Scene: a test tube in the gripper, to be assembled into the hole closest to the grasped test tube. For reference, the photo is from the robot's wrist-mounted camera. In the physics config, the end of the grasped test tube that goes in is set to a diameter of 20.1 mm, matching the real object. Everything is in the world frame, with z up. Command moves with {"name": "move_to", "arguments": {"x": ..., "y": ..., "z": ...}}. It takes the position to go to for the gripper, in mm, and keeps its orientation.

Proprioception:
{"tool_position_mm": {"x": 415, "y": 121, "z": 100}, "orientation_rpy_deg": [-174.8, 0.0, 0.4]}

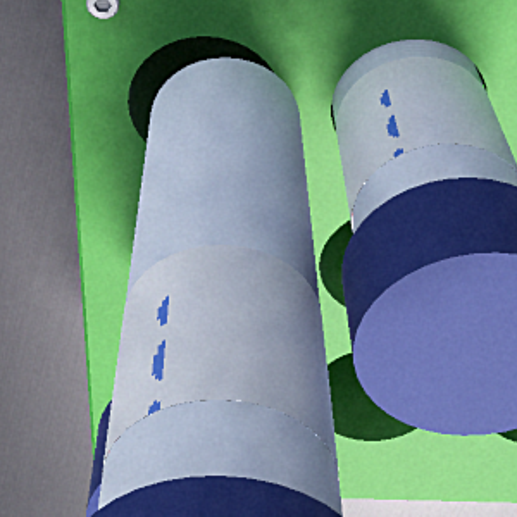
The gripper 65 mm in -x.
{"name": "move_to", "arguments": {"x": 350, "y": 121, "z": 100}}
